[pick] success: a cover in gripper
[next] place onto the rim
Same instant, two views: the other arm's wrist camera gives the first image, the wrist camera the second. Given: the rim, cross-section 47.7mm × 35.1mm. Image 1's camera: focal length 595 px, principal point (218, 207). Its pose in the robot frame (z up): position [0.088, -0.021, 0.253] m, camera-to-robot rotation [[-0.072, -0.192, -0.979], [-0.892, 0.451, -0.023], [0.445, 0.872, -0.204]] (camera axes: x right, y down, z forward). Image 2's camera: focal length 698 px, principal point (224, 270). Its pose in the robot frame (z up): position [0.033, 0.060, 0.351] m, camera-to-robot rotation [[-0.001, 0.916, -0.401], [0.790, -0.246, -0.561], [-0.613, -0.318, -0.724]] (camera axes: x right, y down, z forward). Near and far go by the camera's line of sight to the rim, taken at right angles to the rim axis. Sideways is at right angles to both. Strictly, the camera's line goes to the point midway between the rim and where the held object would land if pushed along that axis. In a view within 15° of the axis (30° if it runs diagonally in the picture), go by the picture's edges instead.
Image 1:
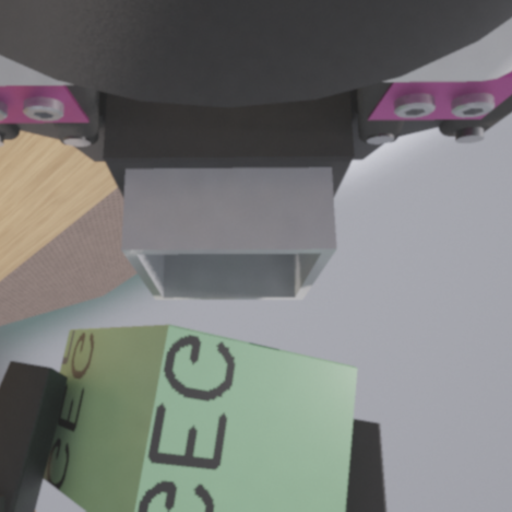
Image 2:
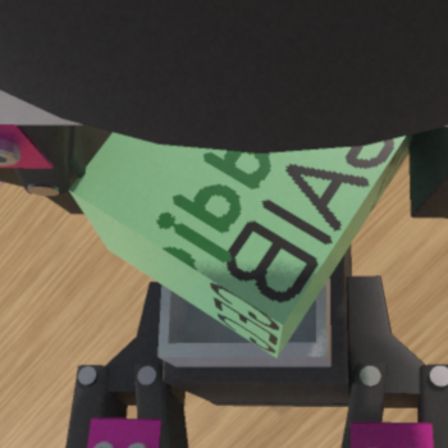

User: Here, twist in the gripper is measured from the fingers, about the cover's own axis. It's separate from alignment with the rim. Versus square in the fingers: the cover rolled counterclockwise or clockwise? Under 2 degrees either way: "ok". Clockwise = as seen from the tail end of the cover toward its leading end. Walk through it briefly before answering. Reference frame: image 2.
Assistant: Across its leading end, its midline runs from (183, 149) to (348, 247)
Square in the fingers, that would run from (166, 195) to (362, 197)
So it's rolled about 32° clockwise
Answer: Clockwise
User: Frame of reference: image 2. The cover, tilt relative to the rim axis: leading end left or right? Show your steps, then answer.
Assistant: Leading end at (263, 196)
10 mm back along its center line: (264, 176)
If it were straight, that would be at (255, 176)
The difference has a component of 8.1 px right
At about 5.48 px/mm, that's 8.1 / 5.48 = 1.5 mm
Its tail end leans asin(1.5 / 10) = 9° that way, so its leading end points left
Answer: Left
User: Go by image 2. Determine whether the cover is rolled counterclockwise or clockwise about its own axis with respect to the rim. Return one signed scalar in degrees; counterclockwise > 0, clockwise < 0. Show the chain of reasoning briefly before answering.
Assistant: Across its leading end, its midline runs from (183, 149) to (348, 247)
Matched to the rim, that would run from (166, 195) to (362, 197)
So it's rolled about 32° clockwise
Answer: -32
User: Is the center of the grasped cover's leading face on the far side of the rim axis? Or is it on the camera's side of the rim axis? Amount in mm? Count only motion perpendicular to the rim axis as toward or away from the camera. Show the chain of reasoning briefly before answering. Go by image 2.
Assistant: Image 2: leading end at (263, 196), rim at (242, 245)
Image 1: leading end at (198, 345), rim at (229, 279)
Let g be the gap along the axis, d the offset away from image 2's camera, and s the offset to the right in image 2
s ≈ 8.2 mm
In image 2 it looks 6.2 mm out along the axis: 0.35 g + 0.93 d - 0.07 s = 6.2
In image 1 it looks 13.4 mm out along the axis: 0.98 g + 0.18 d + 0.09 s = 13.4
Solving: g = 12.4 mm, d = 2.6 mm
Answer: 2.6 mm to the far side
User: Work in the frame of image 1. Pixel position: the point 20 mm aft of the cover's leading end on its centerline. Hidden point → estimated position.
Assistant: (180, 450)
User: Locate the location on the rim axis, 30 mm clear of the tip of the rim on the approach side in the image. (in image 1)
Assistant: (229, 440)
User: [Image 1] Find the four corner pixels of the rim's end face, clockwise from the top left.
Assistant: (121, 250), (337, 249), (302, 299), (155, 299)
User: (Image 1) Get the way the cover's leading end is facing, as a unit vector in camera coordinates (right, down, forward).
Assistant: [0.16, -0.94, 0.30]
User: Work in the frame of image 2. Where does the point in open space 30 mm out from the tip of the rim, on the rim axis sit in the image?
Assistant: (211, 192)
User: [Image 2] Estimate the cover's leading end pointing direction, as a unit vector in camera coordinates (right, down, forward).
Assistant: [0.04, 0.28, 0.96]
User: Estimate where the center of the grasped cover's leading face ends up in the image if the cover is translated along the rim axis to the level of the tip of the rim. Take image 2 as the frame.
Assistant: (272, 218)
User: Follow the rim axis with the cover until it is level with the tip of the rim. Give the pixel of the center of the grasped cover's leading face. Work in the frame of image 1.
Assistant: (198, 285)
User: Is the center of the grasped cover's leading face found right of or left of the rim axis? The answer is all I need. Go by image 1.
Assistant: Left
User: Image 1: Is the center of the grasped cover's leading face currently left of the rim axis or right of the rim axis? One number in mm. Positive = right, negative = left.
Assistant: -6.2
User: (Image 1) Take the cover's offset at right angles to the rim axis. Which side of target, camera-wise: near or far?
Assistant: Far.
